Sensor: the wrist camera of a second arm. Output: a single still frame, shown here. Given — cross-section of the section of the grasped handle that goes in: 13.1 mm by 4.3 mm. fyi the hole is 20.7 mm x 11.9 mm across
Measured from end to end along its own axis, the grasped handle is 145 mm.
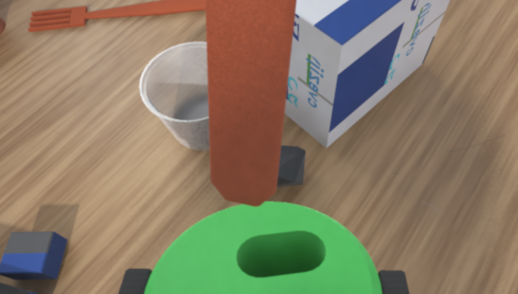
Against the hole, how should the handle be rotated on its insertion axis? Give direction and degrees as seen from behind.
Anticlockwise 20°
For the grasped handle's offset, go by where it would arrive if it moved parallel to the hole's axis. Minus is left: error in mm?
-7.3 mm
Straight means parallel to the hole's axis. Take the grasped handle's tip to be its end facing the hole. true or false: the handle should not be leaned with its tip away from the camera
false
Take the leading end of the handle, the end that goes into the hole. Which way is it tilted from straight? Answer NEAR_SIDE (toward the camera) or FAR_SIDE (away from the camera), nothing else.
NEAR_SIDE
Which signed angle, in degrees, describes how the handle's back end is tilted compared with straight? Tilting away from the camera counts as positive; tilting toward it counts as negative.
+3°
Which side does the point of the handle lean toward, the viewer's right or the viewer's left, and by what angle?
The viewer's left, 7°
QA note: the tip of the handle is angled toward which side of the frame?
Left
